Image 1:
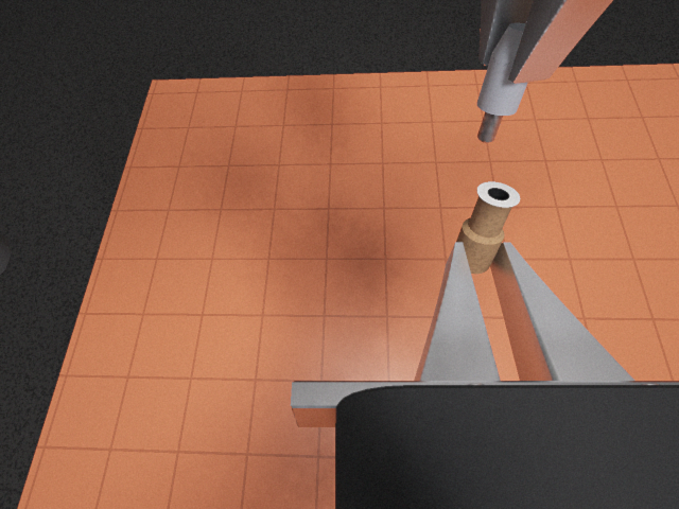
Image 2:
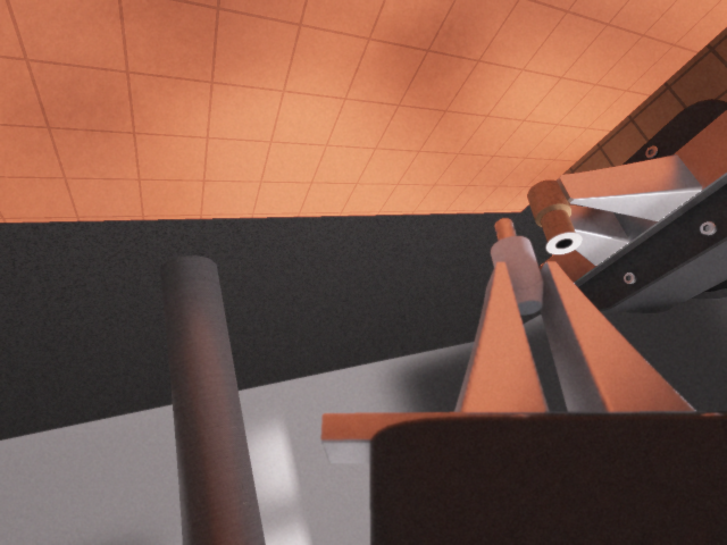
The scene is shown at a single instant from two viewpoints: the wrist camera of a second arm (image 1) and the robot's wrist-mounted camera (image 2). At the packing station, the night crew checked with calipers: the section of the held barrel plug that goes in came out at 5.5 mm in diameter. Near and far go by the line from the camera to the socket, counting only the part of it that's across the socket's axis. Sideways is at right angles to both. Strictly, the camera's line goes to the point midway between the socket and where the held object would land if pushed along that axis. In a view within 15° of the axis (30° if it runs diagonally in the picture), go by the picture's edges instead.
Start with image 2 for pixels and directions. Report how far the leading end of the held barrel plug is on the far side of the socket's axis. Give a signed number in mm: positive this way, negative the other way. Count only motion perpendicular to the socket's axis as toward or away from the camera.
-22.7

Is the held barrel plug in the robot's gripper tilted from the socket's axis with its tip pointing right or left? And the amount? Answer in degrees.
0 degrees

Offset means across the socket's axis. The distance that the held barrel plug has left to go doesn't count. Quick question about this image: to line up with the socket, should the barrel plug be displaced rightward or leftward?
It should be displaced rightward.
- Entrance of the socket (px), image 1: [498, 194]
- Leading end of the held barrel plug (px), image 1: [484, 140]
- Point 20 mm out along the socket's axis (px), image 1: [527, 125]
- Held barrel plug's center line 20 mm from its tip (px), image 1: [507, 75]
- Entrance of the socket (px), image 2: [564, 243]
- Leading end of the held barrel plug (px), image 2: [503, 222]
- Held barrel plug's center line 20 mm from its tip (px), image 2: [517, 272]
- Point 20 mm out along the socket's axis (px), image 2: [582, 291]
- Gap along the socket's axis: 1.2 mm
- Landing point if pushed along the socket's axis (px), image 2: [502, 219]
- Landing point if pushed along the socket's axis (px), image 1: [483, 143]
